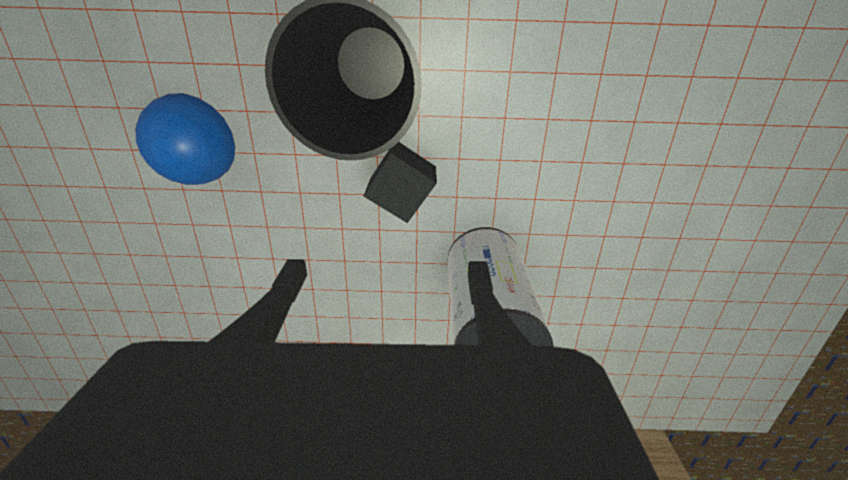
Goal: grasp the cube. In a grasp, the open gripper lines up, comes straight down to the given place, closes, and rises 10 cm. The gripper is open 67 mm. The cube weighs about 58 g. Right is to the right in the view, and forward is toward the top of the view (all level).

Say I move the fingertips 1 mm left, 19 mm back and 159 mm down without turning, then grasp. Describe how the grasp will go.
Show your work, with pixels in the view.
Open fingertips: (363, 179) and (449, 180)
Their height above the table: 23 mm
Way in: clear.
The fingers overlap it by 17 mm from their tips.
Width at the pads: 51 mm
Once gripped, the pads press on it about 20° from head-on.
Weight: about 58 g
Center of mass: (401, 180), 2 mm horizontally from the middle of where it's gripped
The pads can hold that.
Answer: It's held firmly, and lifts cleanly.

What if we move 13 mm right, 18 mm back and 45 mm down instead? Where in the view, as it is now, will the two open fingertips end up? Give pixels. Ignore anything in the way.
(358, 252) and (484, 253)

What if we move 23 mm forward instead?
(298, 216) and (470, 218)
